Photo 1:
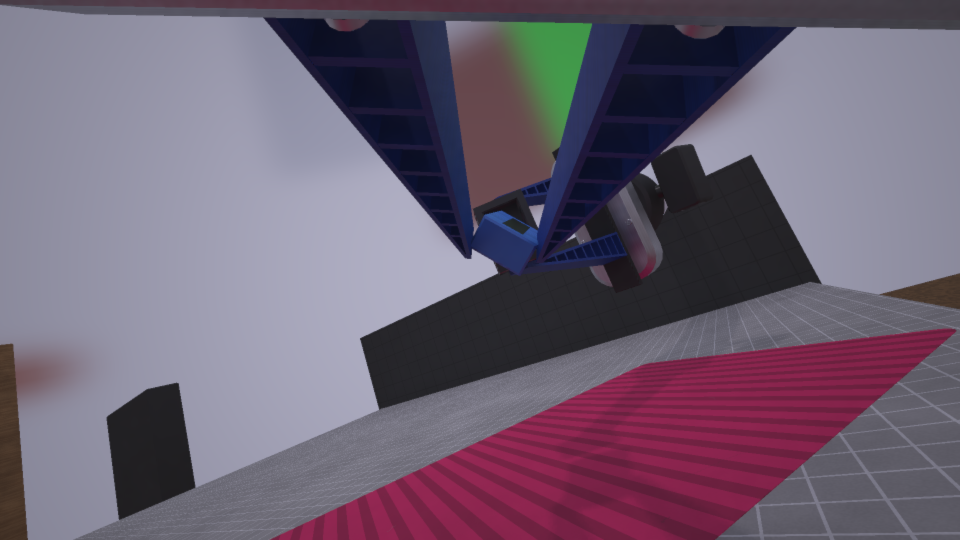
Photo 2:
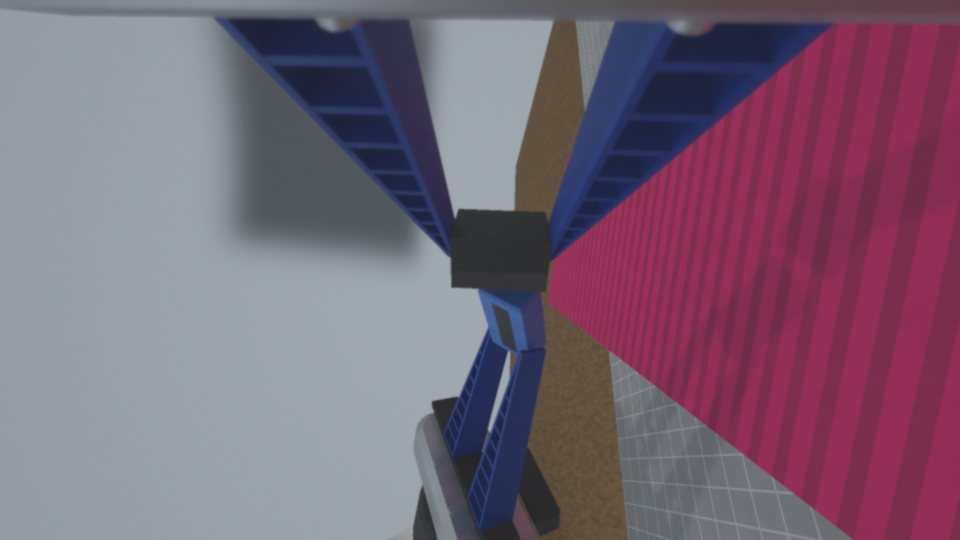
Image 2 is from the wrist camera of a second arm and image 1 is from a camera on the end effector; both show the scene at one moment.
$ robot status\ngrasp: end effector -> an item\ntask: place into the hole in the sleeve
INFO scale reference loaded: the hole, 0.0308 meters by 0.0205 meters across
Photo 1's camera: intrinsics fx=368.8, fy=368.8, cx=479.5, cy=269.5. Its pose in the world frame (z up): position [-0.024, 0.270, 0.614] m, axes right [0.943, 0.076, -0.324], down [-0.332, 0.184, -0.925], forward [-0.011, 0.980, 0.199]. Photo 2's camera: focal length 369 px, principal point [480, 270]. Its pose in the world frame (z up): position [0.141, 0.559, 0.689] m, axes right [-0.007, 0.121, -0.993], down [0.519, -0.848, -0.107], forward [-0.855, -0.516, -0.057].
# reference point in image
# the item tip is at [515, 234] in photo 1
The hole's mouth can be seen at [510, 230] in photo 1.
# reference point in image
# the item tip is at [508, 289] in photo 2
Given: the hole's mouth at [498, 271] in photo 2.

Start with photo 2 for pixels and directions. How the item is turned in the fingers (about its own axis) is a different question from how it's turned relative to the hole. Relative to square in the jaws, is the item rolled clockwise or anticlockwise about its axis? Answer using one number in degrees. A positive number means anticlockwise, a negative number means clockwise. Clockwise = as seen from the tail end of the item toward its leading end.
-25

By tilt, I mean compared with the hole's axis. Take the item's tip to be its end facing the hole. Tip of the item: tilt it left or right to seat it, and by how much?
Right by 10°

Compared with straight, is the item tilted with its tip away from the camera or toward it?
It's tilted with its tip toward the camera.

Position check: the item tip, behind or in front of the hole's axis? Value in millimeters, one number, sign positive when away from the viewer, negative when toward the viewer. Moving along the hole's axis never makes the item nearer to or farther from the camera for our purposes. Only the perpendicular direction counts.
-1

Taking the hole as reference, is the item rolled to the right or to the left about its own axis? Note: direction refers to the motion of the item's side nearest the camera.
left

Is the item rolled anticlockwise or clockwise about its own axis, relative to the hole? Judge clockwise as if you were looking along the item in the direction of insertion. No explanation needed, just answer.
anticlockwise

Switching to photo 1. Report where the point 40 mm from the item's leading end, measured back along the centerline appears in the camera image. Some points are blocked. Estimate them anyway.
[504, 243]

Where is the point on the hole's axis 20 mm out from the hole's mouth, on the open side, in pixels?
[511, 223]

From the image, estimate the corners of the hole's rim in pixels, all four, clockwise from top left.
[483, 212], [516, 199], [537, 248], [504, 262]

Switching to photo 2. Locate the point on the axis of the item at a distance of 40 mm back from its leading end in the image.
[517, 336]

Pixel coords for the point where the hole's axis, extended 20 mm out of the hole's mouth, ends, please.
[497, 306]

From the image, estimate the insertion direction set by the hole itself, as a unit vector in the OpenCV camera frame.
[0.02, -0.85, -0.52]

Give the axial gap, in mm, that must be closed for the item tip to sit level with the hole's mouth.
9 mm

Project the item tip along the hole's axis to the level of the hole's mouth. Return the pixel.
[509, 272]

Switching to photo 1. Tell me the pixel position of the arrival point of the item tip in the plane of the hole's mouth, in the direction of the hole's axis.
[514, 237]

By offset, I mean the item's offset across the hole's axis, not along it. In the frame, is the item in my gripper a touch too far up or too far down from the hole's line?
down

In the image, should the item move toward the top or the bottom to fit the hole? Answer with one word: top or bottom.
top

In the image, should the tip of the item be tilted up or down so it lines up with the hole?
down

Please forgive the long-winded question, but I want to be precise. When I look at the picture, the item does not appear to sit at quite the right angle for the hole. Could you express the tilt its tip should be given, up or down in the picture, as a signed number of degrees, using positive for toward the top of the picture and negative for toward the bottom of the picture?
-16°
